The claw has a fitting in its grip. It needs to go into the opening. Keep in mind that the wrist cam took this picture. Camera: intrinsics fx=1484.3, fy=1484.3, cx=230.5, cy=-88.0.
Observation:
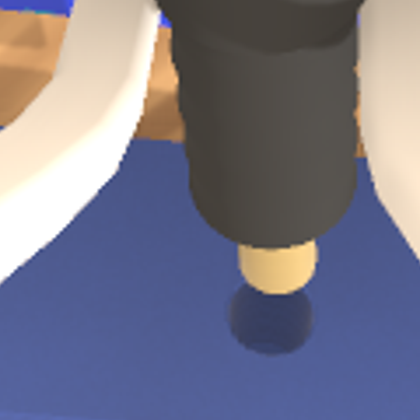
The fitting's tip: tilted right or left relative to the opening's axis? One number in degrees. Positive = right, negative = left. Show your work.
Tip at [277, 260]
30 mm back along its center line: [267, 89]
If it were straight, that would be at [298, 91]
The difference has a component of 30.8 px left
At about 11.73 px/mm, that's 30.8 / 11.73 = 2.6 mm
Its rear end leans asin(2.6 / 30) = 5° that way, so its tip points right
Answer: 5

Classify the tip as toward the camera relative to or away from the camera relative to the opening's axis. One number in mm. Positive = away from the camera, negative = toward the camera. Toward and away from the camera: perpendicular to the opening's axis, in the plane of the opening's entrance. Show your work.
Tip at [277, 260], opening at [271, 312]
Gap along the axis ≈ 8.3 mm
Pushed straight in, it lands at [273, 299]
Its miss has a component of 13.7 px away from the camera
Scale that way ≈ 8.86 px/mm
Offset = 13.7 / 8.86 = 1.5 mm
Answer: 1.5

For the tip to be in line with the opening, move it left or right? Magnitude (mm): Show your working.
Tip at [277, 260], opening at [271, 312]
Gap along the axis ≈ 8.3 mm
Pushed straight in, it lands at [273, 299]
Its miss has a component of 0.0 px right
Scale that way ≈ 9.6 px/mm
Offset = 0.0 / 9.6 = 0.0 mm
Answer: 0.0 mm
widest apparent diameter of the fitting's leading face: 77 px
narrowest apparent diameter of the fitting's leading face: 69 px
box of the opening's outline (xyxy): [229, 274, 313, 352]
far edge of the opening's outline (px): [276, 274]
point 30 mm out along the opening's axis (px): [290, 159]
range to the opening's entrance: 16.0 cm
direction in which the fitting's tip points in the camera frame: [0.05, 0.66, 0.75]
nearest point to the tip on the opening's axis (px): [276, 274]
